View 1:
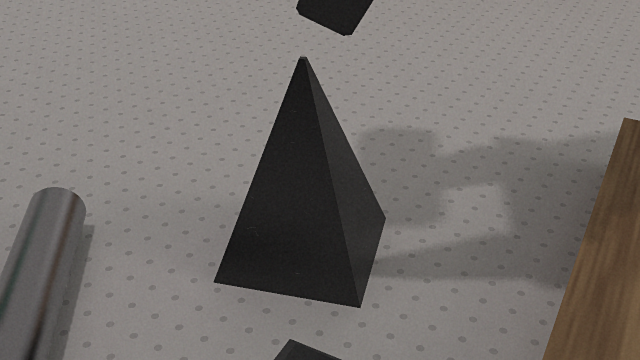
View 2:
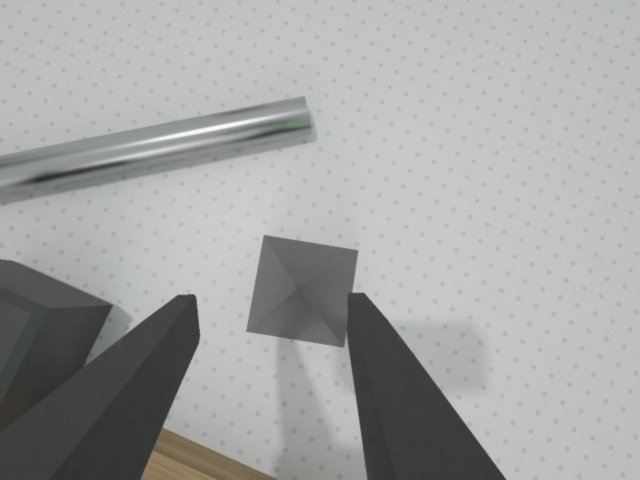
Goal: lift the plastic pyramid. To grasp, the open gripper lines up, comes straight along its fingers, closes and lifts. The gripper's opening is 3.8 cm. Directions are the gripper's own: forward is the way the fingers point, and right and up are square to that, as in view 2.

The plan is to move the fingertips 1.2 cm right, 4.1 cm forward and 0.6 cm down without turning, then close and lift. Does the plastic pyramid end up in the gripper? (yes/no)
yes

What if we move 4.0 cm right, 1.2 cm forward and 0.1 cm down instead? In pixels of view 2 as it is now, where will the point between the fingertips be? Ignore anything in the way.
(417, 296)

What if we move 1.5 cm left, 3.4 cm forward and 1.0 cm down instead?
(239, 294)

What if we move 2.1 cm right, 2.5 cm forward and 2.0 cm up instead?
(347, 216)
